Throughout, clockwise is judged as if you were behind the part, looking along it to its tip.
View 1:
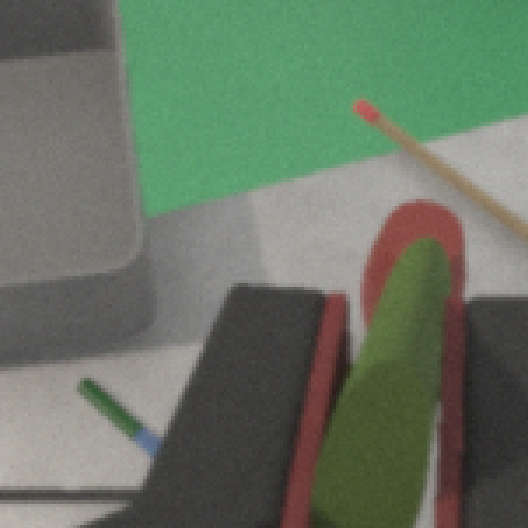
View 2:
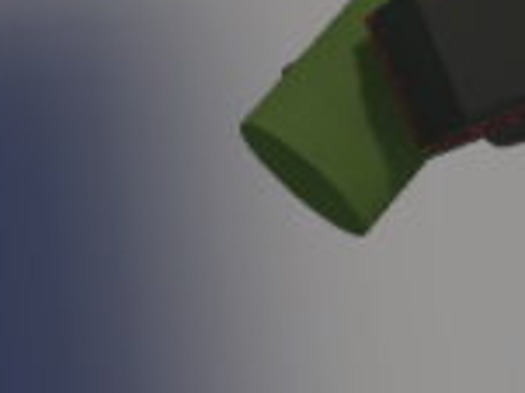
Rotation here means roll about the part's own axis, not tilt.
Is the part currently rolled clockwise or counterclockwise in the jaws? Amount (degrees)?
clockwise, 11 degrees
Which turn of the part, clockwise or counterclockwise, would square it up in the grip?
counterclockwise
